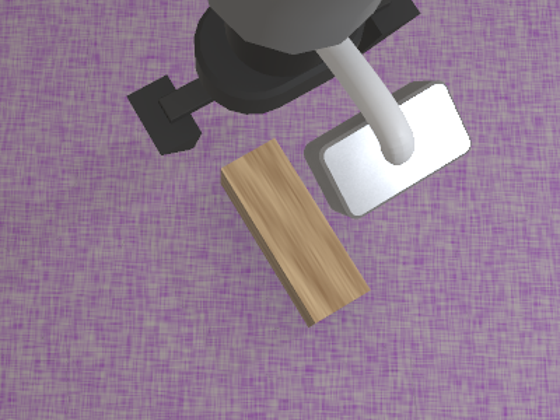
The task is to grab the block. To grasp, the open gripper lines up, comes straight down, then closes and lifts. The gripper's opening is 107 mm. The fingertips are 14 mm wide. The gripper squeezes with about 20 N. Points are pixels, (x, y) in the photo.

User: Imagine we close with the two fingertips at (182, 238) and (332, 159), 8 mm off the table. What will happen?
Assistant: It's held firmly, and lifts cleanly.
